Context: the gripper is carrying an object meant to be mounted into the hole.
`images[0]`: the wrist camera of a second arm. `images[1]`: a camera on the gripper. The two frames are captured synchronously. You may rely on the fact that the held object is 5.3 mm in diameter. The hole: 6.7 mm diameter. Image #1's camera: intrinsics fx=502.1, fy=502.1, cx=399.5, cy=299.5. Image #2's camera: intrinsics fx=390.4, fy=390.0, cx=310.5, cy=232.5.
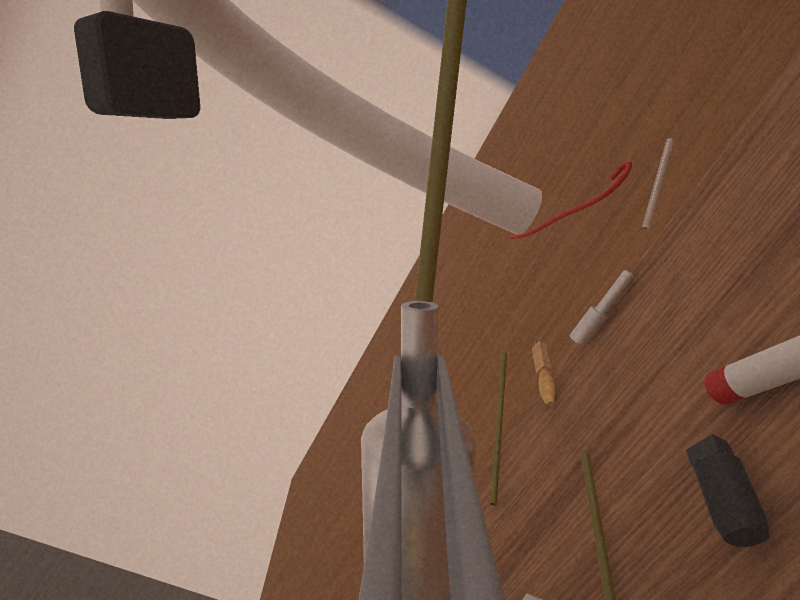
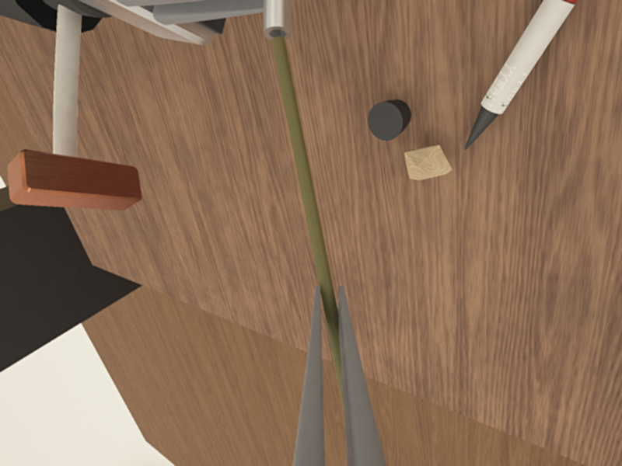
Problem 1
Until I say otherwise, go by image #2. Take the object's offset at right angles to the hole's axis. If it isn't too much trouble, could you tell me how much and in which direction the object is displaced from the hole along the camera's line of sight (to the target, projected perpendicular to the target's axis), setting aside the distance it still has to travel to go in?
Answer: 1 mm away from the camera

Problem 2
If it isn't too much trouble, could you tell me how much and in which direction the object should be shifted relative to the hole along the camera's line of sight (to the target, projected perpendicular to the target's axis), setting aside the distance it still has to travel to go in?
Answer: 1 mm toward the camera
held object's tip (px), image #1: (423, 300)

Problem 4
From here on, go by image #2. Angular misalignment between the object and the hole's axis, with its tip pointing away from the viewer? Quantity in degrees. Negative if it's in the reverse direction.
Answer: 1

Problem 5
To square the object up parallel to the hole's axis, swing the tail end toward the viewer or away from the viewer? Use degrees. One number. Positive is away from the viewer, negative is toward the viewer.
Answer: 1

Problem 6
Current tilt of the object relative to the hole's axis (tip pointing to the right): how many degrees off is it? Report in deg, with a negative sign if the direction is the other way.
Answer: -11
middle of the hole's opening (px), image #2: (277, 34)
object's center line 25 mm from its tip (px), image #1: (433, 215)
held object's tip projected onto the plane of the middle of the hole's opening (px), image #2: (278, 35)
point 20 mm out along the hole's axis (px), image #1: (420, 238)
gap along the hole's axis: 2 mm
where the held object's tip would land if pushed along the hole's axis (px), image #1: (423, 306)
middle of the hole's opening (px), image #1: (419, 305)
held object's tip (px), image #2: (278, 40)
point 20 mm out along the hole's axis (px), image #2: (277, 84)

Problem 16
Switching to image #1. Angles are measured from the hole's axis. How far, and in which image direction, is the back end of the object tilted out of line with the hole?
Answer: 6° to the right

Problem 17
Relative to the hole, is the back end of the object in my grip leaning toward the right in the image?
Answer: Yes
